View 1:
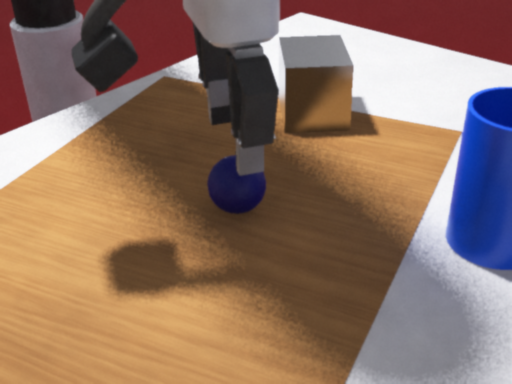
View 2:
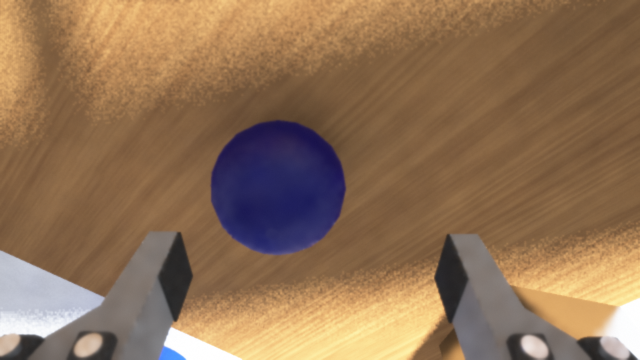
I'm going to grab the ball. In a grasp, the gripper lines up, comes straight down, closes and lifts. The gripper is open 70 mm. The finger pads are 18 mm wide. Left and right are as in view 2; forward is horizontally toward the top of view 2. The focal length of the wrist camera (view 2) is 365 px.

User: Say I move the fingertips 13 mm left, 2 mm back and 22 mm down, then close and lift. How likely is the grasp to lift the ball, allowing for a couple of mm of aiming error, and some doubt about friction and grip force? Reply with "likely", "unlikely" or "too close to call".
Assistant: likely

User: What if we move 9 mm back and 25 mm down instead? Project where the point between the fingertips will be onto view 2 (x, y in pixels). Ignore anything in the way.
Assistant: (315, 218)

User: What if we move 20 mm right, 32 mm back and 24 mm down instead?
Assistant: (368, 266)

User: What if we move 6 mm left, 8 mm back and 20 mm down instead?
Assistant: (298, 227)
